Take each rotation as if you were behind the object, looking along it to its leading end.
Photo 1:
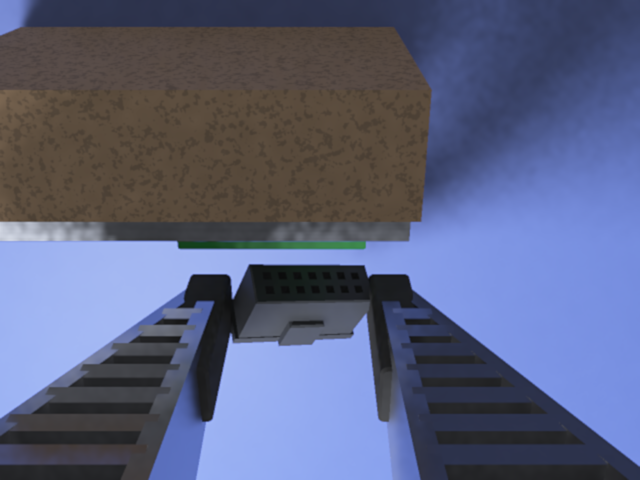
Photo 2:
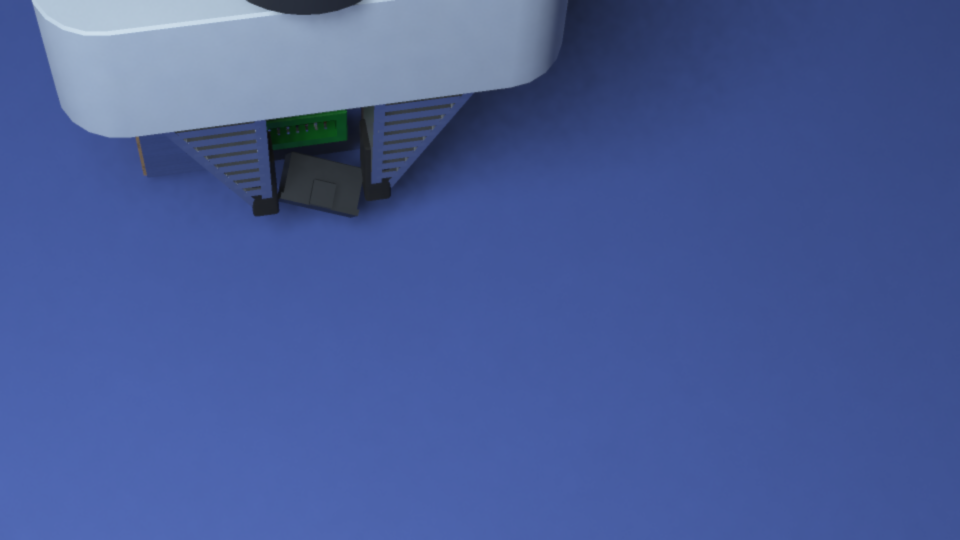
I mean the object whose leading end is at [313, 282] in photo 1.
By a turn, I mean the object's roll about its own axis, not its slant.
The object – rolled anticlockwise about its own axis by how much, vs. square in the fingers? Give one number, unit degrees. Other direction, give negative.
-13
